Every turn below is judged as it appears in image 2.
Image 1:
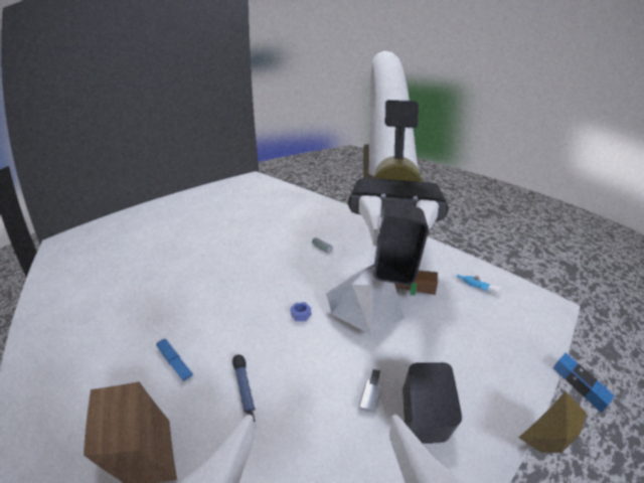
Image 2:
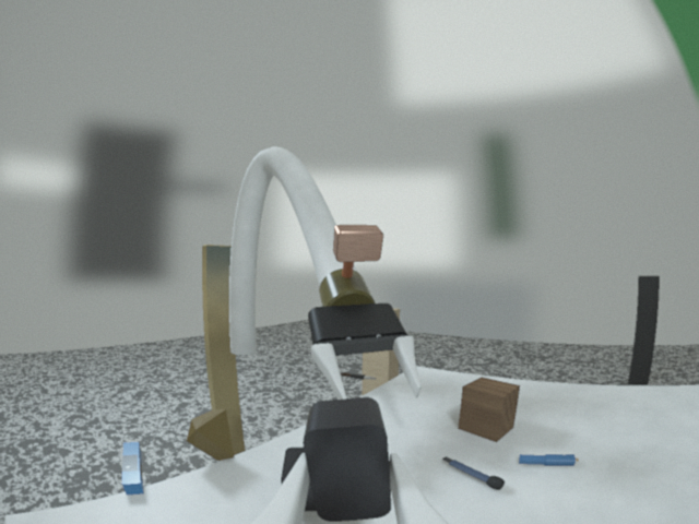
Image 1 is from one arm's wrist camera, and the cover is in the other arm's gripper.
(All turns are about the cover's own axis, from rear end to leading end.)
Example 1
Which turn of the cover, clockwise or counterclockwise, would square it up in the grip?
Clockwise

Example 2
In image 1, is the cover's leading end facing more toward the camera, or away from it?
Toward
